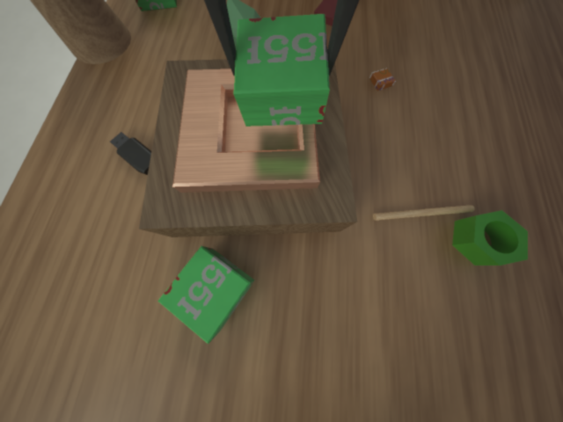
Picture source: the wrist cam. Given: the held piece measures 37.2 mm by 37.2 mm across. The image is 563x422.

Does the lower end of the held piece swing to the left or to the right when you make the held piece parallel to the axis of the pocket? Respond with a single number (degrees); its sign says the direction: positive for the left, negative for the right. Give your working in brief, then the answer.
Lower end at (283, 93)
20 mm back along its center line: (281, 56)
If it were straight, that would be at (283, 54)
The difference has a component of 2.9 px to the left
At about 2.41 px/mm, that's 2.9 / 2.41 = 1.2 mm
Its rear end leans asin(1.2 / 20) = 3° that way, so its lower end points to the right
Answer: +3
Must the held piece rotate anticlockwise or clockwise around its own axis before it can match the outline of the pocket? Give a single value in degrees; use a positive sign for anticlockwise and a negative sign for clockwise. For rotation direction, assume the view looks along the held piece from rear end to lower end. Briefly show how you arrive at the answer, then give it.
Across its lower end, its midline runs from (249, 95) to (318, 92)
Matched to the pocket, that would run from (249, 96) to (318, 91)
So it's rolled about 2° clockwise
Answer: +2
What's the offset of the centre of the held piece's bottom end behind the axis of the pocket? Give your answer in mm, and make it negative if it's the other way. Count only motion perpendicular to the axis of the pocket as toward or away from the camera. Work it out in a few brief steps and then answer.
Lower end at (283, 93), pocket at (260, 115)
Gap along the axis ≈ 17.0 mm
Pushed straight in, it lands at (283, 117)
Its miss has a component of 3.4 px toward the viewer
Scale that way ≈ 1.4 px/mm
Offset = 3.4 / 1.4 = 2.4 mm
Answer: -2.4
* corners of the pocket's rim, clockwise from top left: (224, 86), (296, 84), (300, 147), (220, 149)
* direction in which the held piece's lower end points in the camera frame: [0.06, 0.21, 0.98]
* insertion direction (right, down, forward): [0.00, 0.28, 0.96]
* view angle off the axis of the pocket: 41°
